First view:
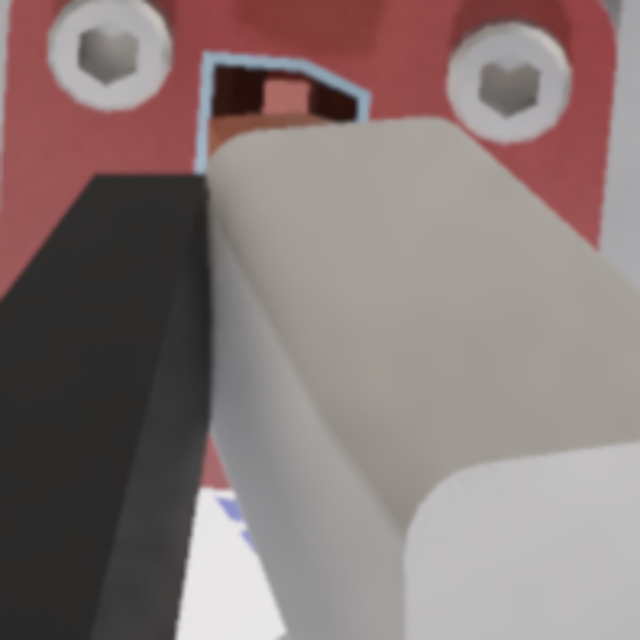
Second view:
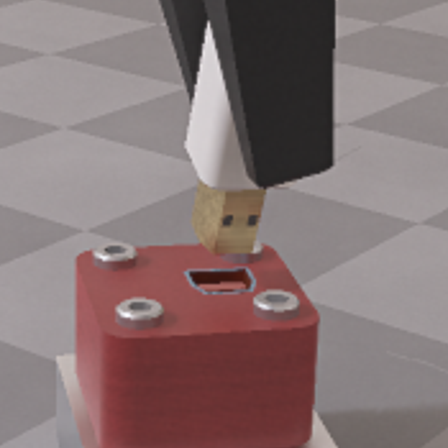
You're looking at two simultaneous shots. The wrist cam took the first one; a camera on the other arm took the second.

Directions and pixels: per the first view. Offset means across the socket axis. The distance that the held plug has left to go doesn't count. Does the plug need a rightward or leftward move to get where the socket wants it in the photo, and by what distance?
Leftward, 0.7 mm
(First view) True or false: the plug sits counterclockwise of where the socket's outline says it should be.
True.
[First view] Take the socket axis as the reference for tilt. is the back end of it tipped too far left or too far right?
right
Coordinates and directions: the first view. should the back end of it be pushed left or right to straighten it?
left
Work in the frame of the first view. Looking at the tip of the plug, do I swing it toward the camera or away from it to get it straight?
Toward
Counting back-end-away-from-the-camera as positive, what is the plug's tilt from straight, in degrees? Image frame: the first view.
-7 degrees
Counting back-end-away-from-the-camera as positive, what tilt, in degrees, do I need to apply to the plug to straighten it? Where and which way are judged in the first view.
7 degrees
